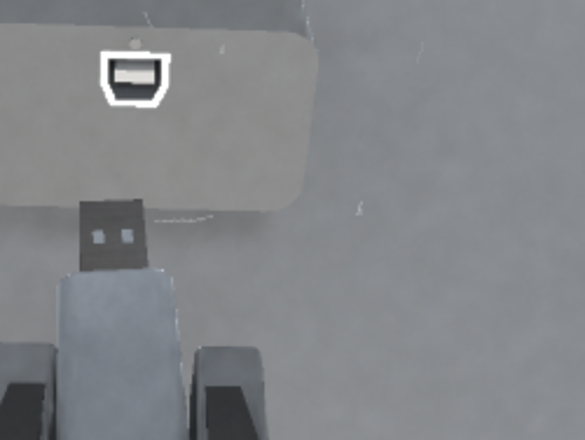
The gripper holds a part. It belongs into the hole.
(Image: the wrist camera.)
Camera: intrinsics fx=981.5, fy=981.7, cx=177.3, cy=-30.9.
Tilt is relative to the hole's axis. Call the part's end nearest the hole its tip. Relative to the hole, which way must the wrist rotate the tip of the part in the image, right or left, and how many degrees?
Right, 5 degrees

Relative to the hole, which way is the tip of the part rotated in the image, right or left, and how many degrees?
Left, 5 degrees

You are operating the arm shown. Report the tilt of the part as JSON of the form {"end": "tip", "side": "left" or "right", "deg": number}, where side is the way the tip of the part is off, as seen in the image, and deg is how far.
{"end": "tip", "side": "left", "deg": 5}

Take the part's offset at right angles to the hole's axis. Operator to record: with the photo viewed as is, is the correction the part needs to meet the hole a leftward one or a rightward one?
Rightward

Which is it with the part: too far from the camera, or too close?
Too close to the camera, 1.2 mm.

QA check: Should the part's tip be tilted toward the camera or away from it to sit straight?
The tip should be tilted 11° away from the camera.
